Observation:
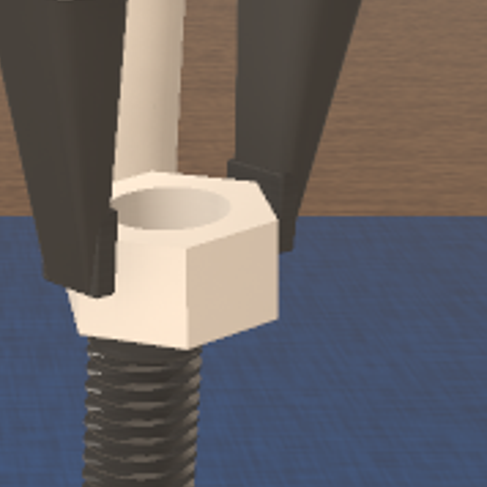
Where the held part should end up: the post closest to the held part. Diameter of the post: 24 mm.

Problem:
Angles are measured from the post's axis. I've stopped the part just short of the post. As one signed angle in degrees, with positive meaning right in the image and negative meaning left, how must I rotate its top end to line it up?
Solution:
4°
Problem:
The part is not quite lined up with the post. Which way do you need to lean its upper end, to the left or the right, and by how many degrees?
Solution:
To the right, 4°
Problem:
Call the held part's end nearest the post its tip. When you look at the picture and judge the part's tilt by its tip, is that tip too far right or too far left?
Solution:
The tip is too far right.
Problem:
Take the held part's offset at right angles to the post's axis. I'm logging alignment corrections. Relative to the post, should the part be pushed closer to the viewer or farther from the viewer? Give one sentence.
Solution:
It should be pushed farther from the viewer.
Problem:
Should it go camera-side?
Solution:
No.
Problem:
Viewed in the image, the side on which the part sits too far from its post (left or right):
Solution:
Right
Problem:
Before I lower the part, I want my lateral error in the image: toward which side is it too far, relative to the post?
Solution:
The right.
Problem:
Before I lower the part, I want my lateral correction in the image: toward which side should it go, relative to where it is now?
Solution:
The left.
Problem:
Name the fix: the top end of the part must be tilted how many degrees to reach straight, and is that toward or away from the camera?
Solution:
3 degrees away from the camera
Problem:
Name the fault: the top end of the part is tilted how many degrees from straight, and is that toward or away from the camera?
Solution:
3 degrees toward the camera
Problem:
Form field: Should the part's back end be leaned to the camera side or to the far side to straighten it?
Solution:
The back end should be leaned 3° to the far side.
